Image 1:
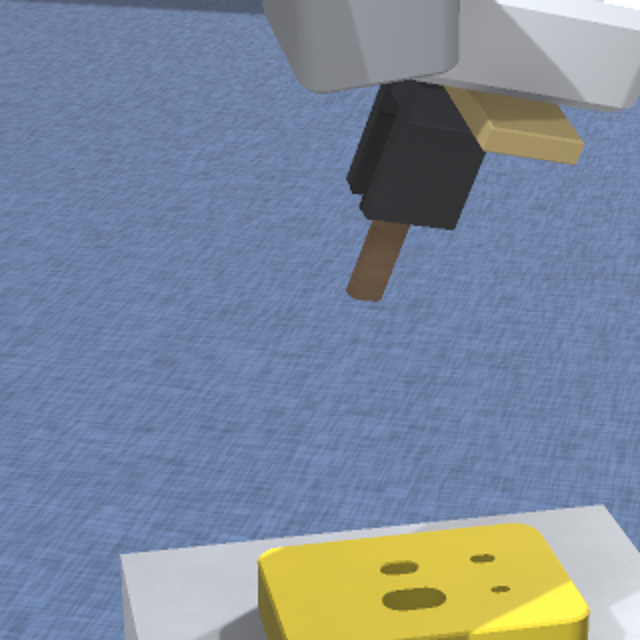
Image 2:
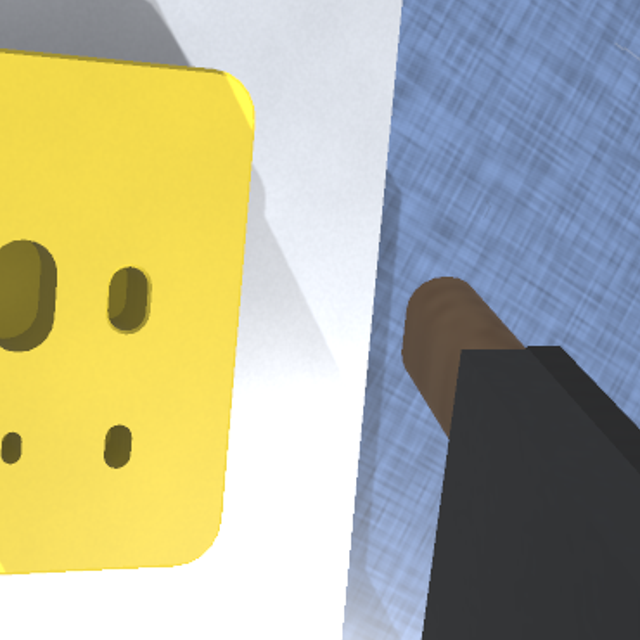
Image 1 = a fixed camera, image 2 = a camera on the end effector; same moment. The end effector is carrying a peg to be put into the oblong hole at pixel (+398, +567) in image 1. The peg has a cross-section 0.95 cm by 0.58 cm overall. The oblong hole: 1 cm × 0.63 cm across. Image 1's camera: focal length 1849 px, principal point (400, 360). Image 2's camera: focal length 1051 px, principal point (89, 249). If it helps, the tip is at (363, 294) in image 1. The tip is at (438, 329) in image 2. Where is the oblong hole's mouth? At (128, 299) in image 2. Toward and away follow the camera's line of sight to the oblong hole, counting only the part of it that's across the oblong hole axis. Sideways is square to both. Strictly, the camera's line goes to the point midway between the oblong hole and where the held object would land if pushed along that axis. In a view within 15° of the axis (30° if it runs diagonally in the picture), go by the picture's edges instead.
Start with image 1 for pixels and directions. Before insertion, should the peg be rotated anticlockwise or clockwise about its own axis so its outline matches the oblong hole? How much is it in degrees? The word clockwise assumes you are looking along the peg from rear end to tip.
6 deg clockwise

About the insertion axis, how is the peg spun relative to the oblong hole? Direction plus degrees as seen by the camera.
CCW 6°

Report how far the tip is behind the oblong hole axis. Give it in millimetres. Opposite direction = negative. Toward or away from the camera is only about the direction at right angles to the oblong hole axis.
-2.1

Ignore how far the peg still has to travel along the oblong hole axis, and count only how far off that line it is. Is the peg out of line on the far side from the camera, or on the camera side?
On the camera side, 2.1 mm.

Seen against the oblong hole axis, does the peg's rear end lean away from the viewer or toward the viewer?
Toward

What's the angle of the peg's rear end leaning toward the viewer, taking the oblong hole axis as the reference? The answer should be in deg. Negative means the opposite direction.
11

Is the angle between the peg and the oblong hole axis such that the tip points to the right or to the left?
Left

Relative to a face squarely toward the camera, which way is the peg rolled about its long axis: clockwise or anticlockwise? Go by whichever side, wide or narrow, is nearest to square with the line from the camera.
Anticlockwise

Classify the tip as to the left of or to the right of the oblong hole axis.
Left
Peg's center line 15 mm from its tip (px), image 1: (382, 244)
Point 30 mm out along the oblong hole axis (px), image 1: (399, 466)
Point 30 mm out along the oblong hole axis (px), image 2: (203, 335)
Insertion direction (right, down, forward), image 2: [-0.28, -0.11, 0.95]
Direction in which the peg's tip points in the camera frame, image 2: [0.00, -0.35, 0.94]
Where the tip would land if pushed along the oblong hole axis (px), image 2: (134, 236)
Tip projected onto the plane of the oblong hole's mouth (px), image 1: (362, 571)

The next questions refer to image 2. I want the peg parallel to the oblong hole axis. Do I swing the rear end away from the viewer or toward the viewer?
Away

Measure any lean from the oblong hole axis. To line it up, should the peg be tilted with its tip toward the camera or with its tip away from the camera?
Tilt it 9° with its tip toward the camera.
